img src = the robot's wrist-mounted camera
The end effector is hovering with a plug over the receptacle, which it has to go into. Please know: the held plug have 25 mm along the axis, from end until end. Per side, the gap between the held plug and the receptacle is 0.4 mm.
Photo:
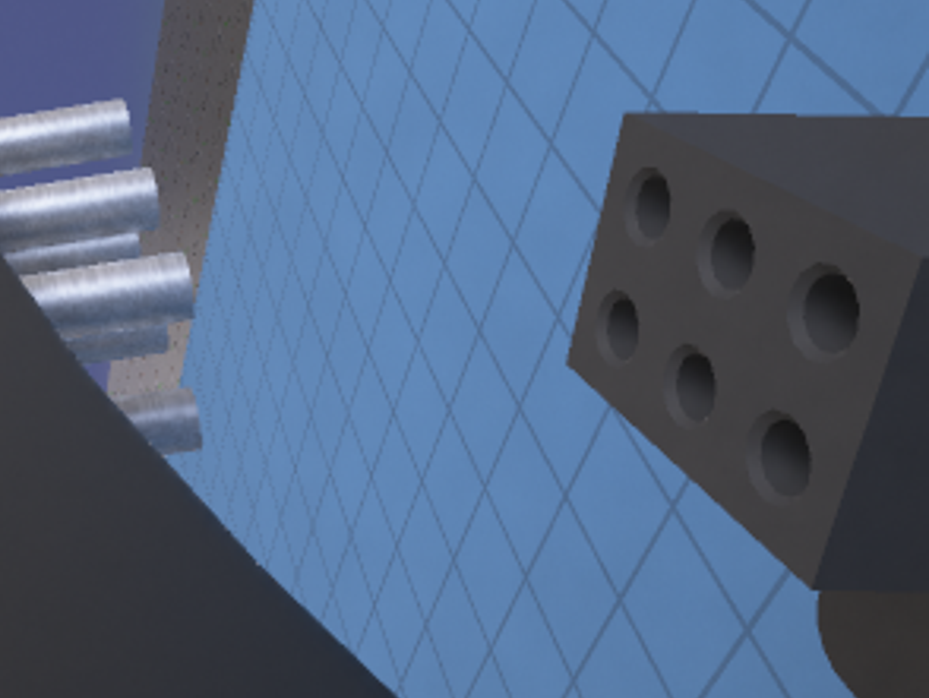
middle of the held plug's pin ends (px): (158, 262)
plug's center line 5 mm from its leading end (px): (64, 277)
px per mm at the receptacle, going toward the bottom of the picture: 18.1
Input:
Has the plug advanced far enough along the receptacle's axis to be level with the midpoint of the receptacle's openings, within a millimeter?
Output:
no
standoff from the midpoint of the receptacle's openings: 31.0 mm
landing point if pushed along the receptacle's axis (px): (750, 273)
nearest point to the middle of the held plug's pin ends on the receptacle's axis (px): (145, 312)
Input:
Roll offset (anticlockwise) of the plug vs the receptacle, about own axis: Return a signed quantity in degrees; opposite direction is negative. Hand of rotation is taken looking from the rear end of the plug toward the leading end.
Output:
-12
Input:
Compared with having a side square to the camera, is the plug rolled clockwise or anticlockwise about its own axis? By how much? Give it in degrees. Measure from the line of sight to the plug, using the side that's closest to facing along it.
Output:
35° clockwise
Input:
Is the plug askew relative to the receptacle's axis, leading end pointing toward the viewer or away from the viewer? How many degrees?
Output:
4° toward
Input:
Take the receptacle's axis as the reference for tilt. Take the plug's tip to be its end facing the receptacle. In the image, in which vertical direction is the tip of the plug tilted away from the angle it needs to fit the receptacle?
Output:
Up
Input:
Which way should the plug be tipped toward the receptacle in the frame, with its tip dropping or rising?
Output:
dropping
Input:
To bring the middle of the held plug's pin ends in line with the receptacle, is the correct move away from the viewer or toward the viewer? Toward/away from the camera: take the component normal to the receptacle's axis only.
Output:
away
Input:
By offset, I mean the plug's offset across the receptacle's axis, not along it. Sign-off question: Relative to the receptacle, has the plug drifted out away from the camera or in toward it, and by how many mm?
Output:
In toward the camera, 3.7 mm
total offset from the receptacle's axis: 4.5 mm
